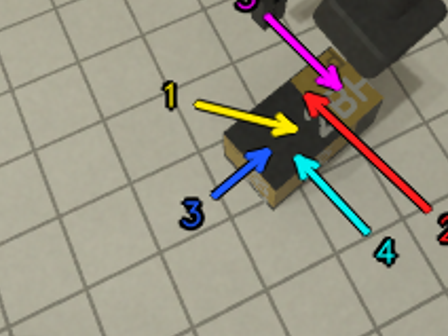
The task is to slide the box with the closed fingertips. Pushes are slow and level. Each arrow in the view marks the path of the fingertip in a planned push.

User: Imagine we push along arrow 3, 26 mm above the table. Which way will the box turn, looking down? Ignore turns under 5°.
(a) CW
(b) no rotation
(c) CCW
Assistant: b
